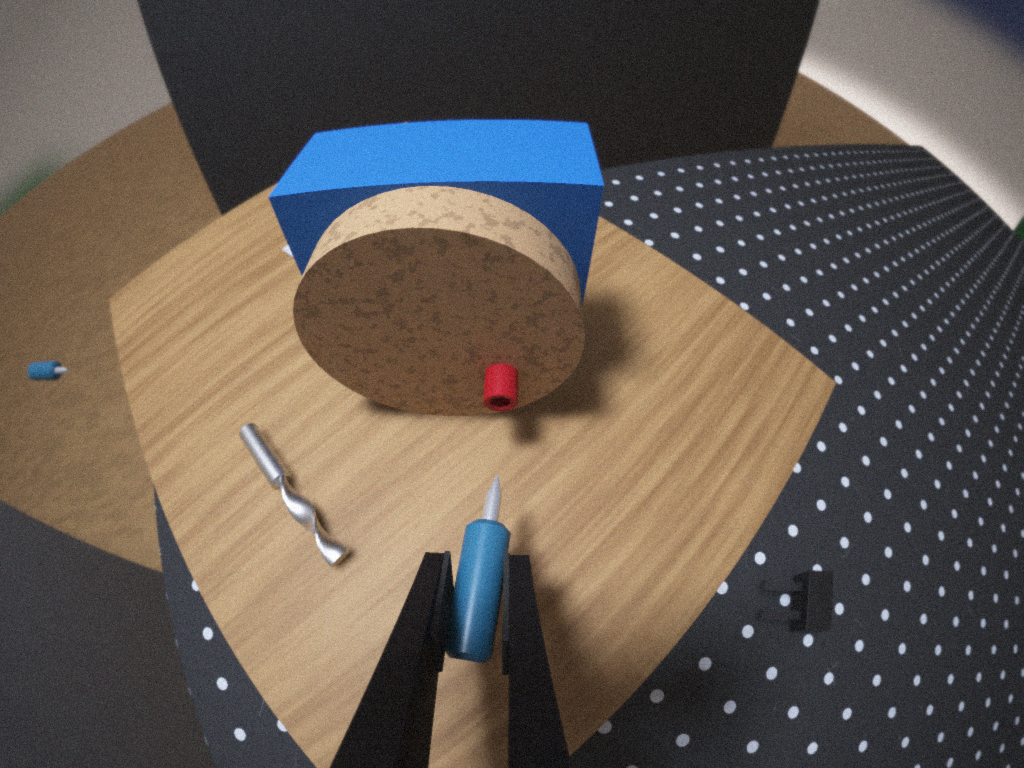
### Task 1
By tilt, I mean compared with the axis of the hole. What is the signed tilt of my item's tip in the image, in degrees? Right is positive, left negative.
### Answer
6.6°
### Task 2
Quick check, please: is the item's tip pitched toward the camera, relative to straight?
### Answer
No
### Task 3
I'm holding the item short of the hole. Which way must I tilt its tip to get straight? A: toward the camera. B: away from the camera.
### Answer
A
